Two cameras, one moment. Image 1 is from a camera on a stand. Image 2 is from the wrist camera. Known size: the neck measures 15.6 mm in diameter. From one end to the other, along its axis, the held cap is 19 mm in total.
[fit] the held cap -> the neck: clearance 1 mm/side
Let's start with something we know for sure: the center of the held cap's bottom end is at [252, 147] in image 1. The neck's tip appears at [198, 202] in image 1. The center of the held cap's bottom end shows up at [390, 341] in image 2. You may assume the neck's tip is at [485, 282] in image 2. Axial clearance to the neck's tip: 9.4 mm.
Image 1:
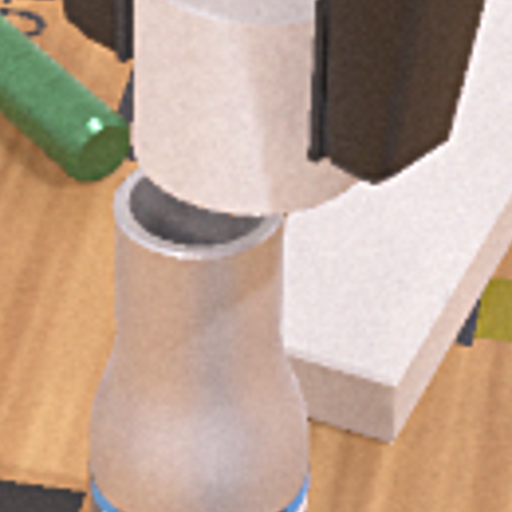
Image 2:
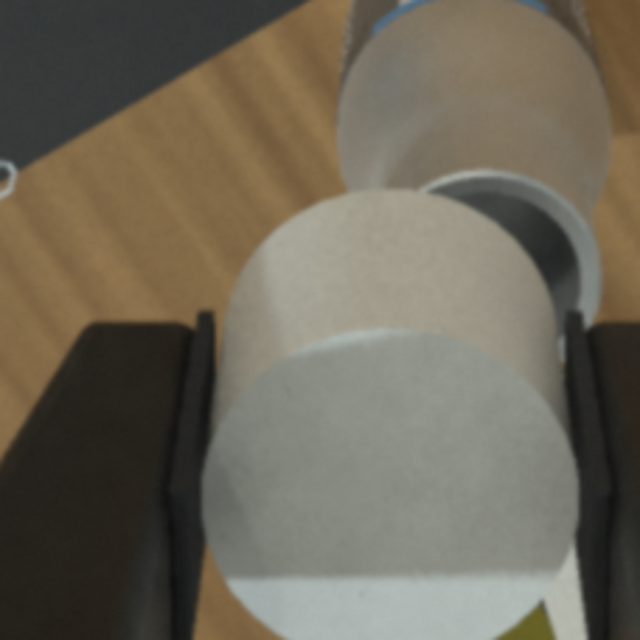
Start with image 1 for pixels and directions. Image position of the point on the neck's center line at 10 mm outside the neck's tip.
[198, 113]
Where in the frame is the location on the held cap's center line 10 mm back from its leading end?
[255, 52]
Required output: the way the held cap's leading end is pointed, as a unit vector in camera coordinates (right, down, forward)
[0.03, 0.83, 0.55]
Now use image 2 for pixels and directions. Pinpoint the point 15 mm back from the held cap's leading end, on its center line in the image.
[390, 461]
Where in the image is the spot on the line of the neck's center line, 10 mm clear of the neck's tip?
[489, 345]
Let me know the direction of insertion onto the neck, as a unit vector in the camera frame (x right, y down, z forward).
[0.01, -0.23, 0.97]
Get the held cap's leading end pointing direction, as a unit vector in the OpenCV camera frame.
[0.00, -0.27, 0.96]
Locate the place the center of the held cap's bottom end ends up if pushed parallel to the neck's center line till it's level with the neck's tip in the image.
[390, 282]
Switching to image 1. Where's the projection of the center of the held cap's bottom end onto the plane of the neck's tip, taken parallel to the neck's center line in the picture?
[250, 230]
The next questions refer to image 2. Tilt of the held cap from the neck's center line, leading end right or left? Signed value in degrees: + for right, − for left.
0
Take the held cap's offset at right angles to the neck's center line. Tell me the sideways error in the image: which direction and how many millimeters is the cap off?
Left, 6.2 mm
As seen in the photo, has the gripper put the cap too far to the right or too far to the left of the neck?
It has put it too far to the left.
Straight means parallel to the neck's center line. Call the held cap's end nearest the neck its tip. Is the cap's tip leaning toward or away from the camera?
It's leaning toward the camera.
